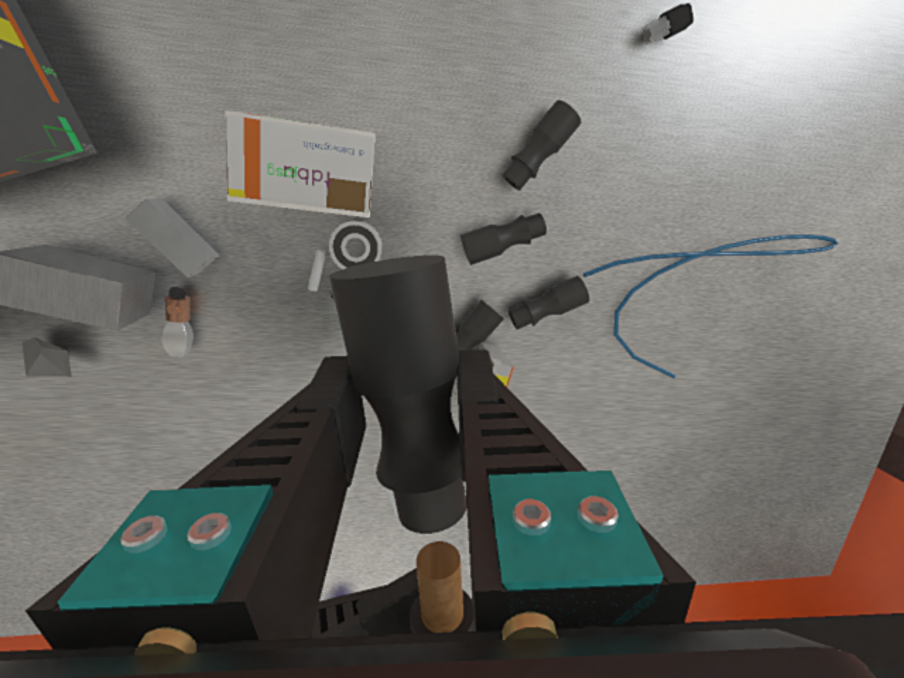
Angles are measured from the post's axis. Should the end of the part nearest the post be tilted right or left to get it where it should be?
left
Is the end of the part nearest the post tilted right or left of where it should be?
right
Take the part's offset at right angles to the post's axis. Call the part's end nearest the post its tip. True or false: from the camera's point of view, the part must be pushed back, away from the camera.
False
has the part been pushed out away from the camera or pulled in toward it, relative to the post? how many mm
pushed out away from the camera, 5 mm
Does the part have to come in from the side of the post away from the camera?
Yes
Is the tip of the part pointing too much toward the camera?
Yes
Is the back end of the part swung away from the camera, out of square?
Yes
